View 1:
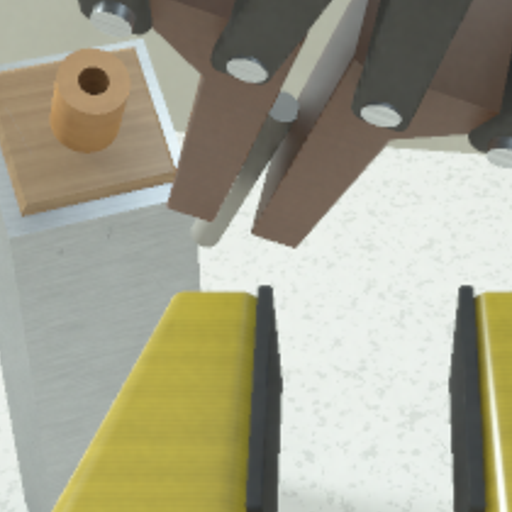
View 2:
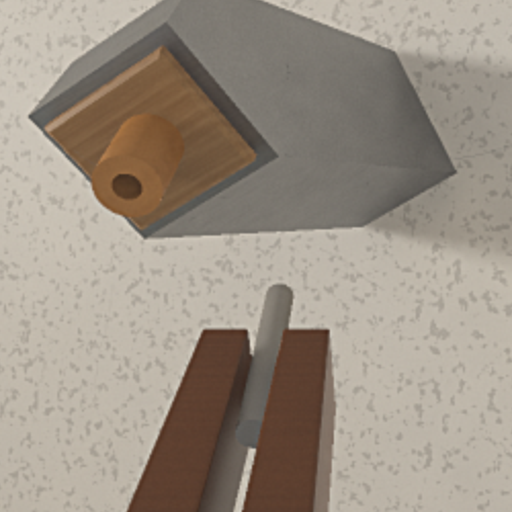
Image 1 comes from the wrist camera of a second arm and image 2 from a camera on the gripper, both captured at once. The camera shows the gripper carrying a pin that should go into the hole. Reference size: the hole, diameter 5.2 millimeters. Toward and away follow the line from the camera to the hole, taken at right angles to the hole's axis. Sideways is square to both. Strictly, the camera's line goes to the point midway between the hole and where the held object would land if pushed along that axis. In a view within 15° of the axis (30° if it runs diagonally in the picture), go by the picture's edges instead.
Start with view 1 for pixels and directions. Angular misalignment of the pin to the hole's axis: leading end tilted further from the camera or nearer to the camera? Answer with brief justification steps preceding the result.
Leading end at (205, 233)
30 mm back along its center line: (259, 144)
If it were straight, that would be at (242, 161)
The difference has a component of 22.6 px further from the camera
At about 6.31 px/mm, that's 22.6 / 6.31 = 3.6 mm
Its back end leans asin(3.6 / 30) = 7° that way, so its leading end points nearer to the camera
So: nearer
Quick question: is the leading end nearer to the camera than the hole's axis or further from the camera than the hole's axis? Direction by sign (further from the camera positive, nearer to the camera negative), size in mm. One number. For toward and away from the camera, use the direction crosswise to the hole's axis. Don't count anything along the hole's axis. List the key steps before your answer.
View 1: leading end at (205, 233), hole at (93, 80)
View 2: leading end at (279, 295), hole at (127, 186)
Let g be the gap along the axis, d the offset away from view 1's camera, and s the offset to the right in view 1
s ≈ 25.1 mm
In view 1 it looks -20.0 mm out along the axis: 0.46 g + 0.88 d - 0.11 s = -20.0
In view 2 it looks 5.1 mm out along the axis: 0.56 g - 0.7 d - 0.44 s = 5.1
Solving: g = 2.6 mm, d = -21.0 mm
So: -21.0
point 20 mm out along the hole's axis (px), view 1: (106, 22)
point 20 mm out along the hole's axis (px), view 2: (91, 250)
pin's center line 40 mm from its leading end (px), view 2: (253, 430)
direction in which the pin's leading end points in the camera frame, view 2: [-0.06, -0.39, 0.92]
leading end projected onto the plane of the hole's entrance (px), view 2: (281, 287)
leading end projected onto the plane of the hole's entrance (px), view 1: (203, 238)
